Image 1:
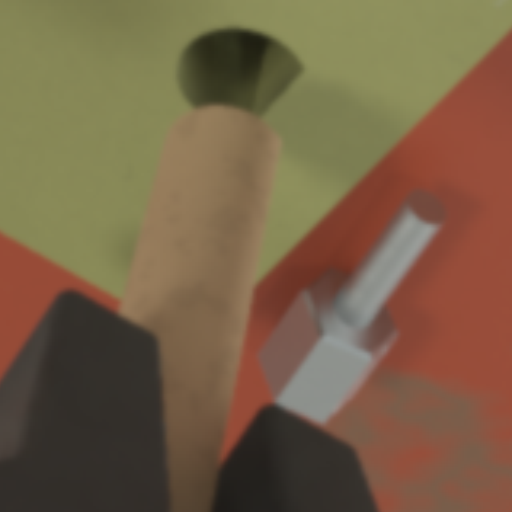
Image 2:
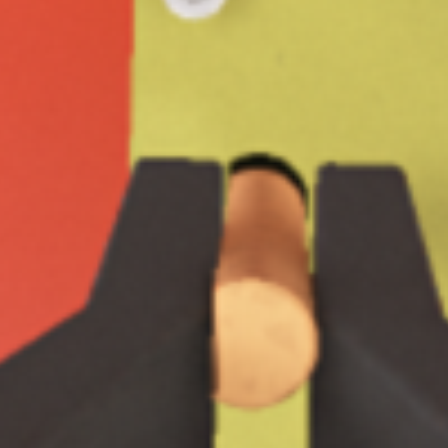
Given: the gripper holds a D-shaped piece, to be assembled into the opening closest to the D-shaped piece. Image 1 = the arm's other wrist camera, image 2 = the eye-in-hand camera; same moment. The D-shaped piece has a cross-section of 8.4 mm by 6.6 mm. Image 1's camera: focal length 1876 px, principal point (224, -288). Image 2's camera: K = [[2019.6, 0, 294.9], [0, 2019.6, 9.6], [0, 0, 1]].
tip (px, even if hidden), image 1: (226, 148)
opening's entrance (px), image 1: (241, 79)
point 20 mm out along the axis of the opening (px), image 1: (193, 292)
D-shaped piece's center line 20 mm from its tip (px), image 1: (172, 383)
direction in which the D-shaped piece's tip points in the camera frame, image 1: [0.16, -0.50, 0.85]
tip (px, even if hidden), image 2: (257, 216)
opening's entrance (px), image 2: (258, 204)
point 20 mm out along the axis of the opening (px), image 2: (255, 242)
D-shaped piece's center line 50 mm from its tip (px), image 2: (251, 345)
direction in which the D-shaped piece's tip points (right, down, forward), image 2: [-0.01, -0.06, 1.00]
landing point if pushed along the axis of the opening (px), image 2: (258, 204)
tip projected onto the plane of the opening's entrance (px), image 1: (241, 79)
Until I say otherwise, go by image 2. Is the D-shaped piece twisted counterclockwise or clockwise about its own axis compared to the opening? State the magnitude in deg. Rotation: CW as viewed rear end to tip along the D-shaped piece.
0°
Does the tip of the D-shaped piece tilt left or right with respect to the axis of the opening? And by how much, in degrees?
0°
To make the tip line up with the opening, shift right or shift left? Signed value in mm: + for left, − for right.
0.0
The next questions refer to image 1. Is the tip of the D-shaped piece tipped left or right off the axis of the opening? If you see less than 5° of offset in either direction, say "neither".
neither
